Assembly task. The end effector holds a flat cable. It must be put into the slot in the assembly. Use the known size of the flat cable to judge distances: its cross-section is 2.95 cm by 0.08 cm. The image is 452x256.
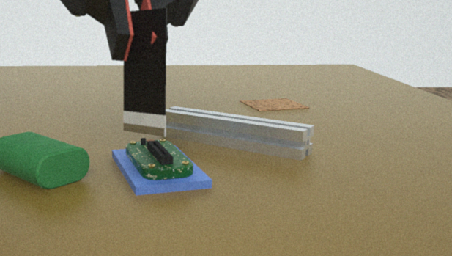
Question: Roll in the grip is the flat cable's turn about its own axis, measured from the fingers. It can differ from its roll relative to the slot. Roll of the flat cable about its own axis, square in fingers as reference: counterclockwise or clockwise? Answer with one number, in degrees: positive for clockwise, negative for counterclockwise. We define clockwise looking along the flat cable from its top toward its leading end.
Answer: -30

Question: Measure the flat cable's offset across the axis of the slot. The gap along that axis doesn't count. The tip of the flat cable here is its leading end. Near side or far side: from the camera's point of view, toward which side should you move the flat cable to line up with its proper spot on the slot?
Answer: Far side

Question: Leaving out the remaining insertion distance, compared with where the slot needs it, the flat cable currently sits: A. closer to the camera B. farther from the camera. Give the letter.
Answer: A

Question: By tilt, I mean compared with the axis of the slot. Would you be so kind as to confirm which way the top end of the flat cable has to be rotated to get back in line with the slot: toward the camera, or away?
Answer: Toward

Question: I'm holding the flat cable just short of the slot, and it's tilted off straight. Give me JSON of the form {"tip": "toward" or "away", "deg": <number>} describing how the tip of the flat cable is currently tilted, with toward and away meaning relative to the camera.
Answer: {"tip": "toward", "deg": 7}

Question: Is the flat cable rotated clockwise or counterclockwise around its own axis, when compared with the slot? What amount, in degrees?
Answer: Counterclockwise, 30°

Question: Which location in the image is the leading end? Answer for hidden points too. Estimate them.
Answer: [143, 133]

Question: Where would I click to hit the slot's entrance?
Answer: [159, 148]

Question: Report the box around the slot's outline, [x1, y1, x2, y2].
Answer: [152, 141, 167, 155]

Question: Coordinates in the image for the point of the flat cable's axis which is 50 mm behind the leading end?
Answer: [144, 28]

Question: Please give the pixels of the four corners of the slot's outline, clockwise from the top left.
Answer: [152, 141], [154, 141], [167, 154], [164, 155]

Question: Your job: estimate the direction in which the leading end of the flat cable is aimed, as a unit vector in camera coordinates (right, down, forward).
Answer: [-0.01, 0.98, 0.20]

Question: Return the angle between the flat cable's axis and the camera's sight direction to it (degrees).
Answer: 82°

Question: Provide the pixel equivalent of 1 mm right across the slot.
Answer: 1.6

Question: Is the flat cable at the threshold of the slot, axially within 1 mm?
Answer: No

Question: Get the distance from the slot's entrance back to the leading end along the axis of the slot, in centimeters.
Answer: 2.4 cm

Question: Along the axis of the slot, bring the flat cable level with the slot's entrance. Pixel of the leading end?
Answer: [144, 179]
